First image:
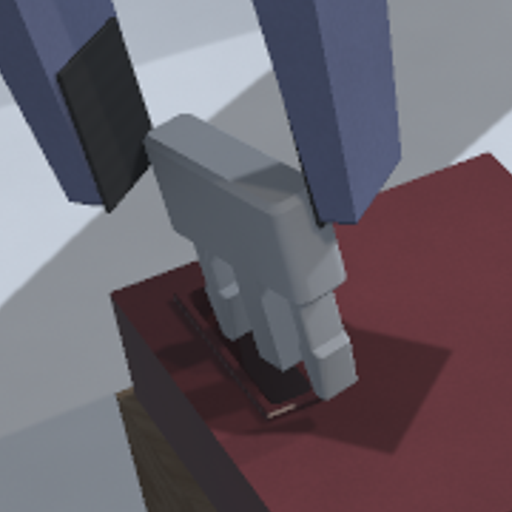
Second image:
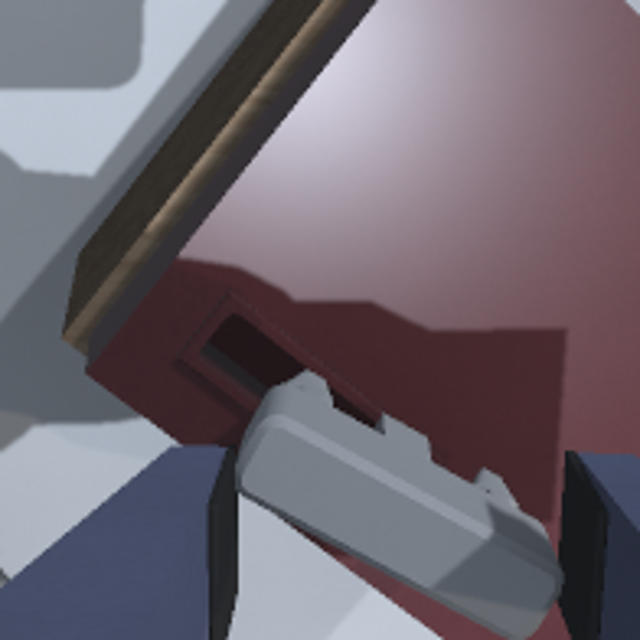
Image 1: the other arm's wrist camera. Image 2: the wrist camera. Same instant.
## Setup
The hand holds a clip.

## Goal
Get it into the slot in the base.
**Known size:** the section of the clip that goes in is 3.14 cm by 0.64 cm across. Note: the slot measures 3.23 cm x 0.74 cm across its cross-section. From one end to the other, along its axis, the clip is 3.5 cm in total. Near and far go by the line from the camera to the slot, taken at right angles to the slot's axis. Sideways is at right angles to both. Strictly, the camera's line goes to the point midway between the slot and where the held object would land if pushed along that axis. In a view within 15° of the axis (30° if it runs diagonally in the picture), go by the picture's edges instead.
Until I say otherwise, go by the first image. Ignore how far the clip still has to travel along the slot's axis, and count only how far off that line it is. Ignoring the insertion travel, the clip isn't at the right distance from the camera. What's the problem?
It's too close to the camera.
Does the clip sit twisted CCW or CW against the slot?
It sits twisted 10° CCW.
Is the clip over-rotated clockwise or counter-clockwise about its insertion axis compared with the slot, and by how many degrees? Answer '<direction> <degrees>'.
counter-clockwise 10
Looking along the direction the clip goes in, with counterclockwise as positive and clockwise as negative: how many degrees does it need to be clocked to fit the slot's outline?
-10°
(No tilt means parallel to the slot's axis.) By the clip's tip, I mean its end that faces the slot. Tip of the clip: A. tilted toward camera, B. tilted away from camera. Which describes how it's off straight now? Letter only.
A
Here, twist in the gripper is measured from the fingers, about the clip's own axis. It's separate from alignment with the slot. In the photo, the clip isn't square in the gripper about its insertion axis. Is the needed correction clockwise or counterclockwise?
Counterclockwise
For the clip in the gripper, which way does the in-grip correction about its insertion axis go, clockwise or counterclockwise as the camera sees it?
counterclockwise
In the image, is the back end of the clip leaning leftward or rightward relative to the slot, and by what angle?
Leftward, 7°
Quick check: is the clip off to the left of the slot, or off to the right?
It's off to the right.
